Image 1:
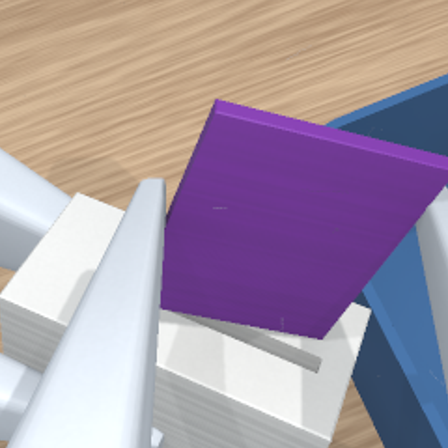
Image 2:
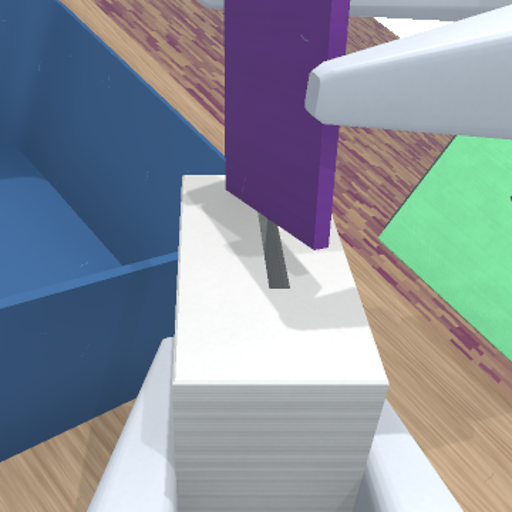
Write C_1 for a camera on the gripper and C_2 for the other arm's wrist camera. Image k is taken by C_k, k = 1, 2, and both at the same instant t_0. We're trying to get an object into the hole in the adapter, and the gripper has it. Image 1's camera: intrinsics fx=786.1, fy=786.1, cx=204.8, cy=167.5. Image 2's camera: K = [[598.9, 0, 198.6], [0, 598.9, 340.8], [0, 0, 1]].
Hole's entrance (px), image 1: (226, 326)
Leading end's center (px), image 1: (229, 316)
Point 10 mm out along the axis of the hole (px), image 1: (235, 290)
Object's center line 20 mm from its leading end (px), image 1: (273, 244)
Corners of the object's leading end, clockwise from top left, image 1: (133, 291), (320, 327), (321, 340), (132, 304)
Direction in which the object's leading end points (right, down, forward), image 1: [-0.29, 0.65, 0.70]
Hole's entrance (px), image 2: (269, 231)
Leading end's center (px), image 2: (270, 215)
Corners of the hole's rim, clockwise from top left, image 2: (253, 186), (270, 186), (290, 288), (269, 288)
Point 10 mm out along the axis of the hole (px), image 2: (274, 174)
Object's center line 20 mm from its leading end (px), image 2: (274, 83)
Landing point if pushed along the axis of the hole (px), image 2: (268, 230)
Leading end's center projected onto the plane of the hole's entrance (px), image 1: (226, 326)

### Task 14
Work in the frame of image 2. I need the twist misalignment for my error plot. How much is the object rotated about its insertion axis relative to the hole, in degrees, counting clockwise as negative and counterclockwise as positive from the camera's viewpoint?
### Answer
21°

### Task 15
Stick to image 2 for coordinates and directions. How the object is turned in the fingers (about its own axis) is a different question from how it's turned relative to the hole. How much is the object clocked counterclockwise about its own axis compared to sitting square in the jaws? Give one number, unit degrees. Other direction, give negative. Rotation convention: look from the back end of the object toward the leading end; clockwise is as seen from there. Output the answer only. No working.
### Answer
-1

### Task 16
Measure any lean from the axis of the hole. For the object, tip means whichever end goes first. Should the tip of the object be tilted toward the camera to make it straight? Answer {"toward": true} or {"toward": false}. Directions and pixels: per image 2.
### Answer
{"toward": false}

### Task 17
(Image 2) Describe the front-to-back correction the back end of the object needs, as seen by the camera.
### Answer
Leaning toward the camera

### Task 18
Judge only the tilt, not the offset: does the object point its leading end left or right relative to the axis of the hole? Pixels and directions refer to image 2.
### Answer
Right
